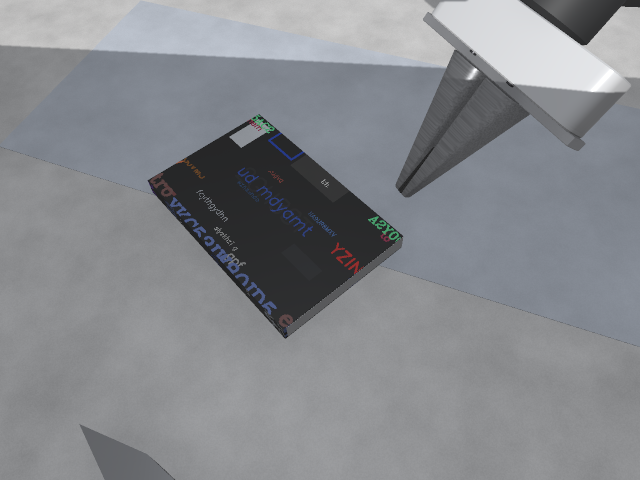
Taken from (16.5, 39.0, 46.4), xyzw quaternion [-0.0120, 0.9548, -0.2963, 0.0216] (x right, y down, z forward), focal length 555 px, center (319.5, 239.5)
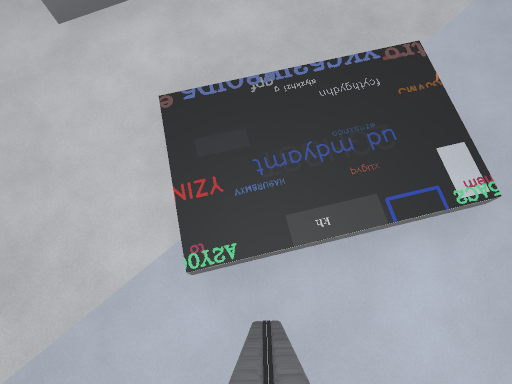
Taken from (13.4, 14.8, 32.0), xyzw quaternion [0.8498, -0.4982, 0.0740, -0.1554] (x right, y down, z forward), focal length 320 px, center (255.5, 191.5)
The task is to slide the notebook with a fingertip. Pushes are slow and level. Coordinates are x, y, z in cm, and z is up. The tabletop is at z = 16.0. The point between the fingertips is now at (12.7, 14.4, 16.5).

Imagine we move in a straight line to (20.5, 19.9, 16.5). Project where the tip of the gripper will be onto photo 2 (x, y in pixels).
(247, 137)

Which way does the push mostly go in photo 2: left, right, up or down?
up

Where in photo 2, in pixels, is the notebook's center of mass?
(315, 148)

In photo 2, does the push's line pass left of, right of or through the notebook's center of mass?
Left of it

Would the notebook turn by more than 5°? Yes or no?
Yes

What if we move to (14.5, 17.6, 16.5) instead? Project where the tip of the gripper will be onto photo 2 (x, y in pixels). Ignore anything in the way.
(227, 255)

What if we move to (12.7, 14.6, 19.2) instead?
(263, 326)

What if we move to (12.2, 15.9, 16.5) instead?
(233, 318)
